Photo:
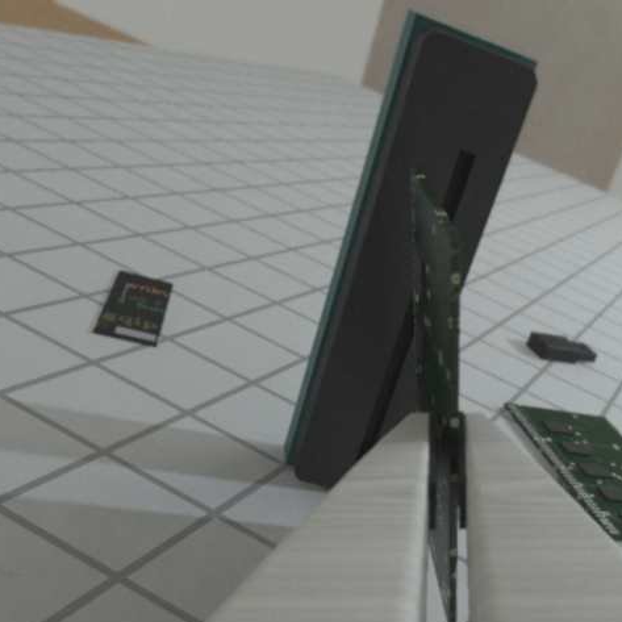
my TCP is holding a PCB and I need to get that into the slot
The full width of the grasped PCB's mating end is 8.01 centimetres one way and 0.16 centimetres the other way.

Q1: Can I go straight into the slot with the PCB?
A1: Not yet. Roll the PCB 19 degrees clockwise, as seen from its back end. Then slide it straight in.
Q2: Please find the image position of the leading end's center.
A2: x=418, y=351
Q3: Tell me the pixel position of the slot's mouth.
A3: x=410, y=322
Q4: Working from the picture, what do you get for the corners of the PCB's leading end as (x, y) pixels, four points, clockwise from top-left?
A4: x=410, y=175, x=418, y=175, x=423, y=490, x=417, y=490
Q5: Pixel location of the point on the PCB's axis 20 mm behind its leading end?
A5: x=430, y=391
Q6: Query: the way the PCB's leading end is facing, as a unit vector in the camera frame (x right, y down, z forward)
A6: [-0.17, -0.54, 0.82]
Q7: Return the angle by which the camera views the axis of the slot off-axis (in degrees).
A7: 25
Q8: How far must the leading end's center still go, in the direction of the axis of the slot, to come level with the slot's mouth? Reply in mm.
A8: 15.7 mm
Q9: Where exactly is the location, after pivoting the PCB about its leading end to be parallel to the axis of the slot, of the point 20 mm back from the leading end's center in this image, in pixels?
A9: x=434, y=392
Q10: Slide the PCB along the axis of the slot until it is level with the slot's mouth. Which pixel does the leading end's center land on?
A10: x=407, y=323
